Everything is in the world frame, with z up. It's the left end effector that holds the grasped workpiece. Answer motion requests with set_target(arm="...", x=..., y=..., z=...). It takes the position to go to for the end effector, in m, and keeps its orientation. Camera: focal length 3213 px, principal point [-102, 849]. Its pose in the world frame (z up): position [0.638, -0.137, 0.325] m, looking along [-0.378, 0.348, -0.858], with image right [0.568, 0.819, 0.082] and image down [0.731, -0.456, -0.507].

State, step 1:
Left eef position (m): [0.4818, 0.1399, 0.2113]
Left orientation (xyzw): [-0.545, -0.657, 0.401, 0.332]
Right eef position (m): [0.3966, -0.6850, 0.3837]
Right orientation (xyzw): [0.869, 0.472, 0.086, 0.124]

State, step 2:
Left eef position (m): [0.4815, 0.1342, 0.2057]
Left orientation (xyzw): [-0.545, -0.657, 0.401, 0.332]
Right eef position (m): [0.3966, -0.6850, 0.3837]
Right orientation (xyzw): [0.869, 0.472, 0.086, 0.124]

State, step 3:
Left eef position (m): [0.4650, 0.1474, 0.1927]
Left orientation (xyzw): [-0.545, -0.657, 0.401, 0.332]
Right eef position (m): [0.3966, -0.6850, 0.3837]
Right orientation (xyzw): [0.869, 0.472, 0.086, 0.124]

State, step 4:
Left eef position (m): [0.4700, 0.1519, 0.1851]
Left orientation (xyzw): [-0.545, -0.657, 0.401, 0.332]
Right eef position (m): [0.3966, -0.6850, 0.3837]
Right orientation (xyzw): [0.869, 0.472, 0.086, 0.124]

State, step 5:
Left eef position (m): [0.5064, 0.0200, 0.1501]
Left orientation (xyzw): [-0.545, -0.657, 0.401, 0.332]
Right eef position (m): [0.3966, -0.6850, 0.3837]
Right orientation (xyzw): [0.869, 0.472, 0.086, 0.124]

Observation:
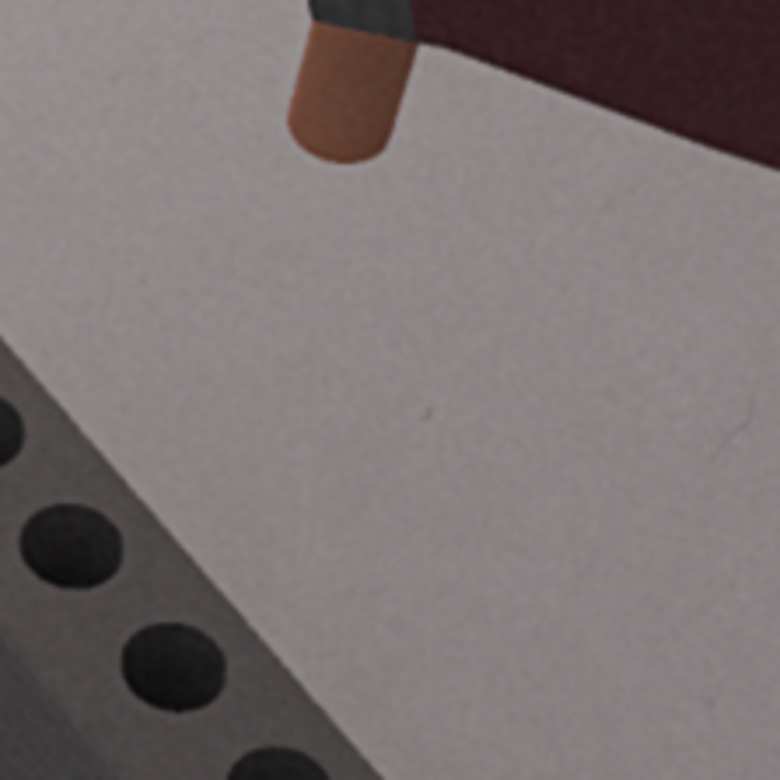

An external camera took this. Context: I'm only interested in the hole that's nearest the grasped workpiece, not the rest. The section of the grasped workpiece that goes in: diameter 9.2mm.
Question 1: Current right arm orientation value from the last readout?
[0.869, 0.472, 0.086, 0.124]
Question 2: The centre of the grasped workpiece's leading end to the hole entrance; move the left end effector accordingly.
set_target(arm="left", x=0.5051, y=0.0197, z=0.0648)
